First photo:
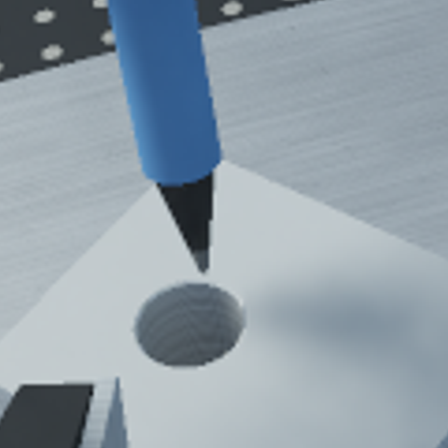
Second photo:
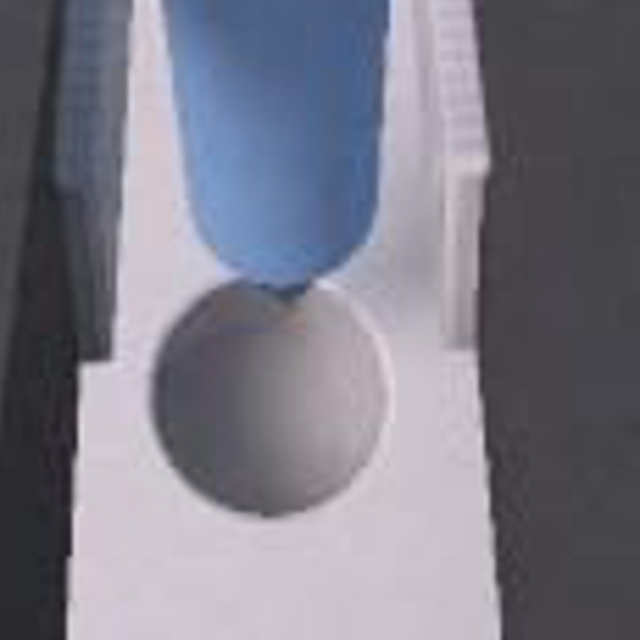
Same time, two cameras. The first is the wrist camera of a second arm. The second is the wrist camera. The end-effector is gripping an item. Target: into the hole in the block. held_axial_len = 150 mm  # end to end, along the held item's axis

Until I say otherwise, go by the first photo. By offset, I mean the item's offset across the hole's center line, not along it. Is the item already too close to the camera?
No
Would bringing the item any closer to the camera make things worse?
No
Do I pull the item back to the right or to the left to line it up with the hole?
left
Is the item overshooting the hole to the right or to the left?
right
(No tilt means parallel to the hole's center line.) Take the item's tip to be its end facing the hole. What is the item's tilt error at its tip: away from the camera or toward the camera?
The tip is off by 10° toward the camera.
